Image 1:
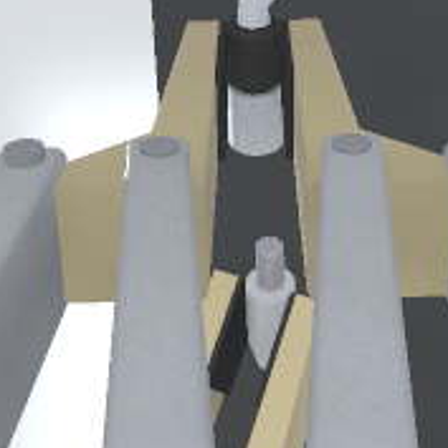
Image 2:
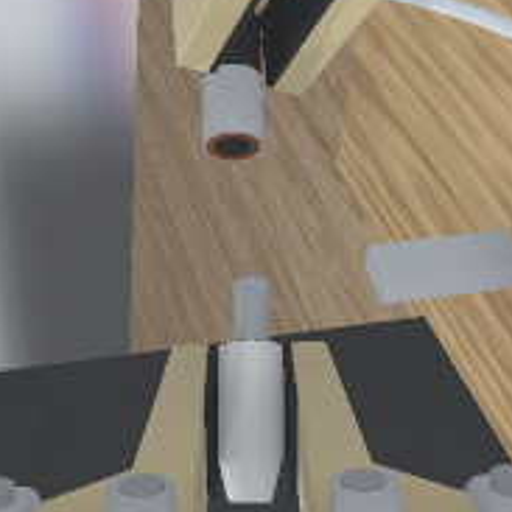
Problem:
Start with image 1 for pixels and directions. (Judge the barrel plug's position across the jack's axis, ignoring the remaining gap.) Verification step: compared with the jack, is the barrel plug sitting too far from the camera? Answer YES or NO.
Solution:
NO
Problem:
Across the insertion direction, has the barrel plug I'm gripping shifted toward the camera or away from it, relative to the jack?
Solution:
It has shifted toward the camera.
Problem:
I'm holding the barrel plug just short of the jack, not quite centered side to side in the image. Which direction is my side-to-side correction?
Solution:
Leftward.
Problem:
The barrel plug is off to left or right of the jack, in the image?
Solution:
Right
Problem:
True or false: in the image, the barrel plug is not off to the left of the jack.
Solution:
True
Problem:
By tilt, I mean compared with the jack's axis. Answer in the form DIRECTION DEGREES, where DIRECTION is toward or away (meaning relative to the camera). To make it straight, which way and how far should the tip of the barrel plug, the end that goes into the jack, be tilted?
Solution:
away 5.4
